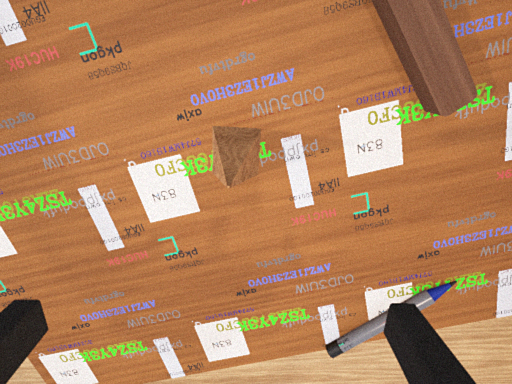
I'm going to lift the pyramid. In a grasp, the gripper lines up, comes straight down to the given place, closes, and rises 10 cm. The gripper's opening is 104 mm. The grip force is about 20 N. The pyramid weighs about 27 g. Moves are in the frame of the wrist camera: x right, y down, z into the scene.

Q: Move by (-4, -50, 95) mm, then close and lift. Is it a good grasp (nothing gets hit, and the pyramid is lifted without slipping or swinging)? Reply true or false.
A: true

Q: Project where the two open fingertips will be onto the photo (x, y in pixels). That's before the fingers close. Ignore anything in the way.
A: (144, 171) and (315, 174)

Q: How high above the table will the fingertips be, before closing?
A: 71 mm

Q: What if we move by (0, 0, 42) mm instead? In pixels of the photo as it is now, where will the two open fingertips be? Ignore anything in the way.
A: (110, 277) and (347, 280)
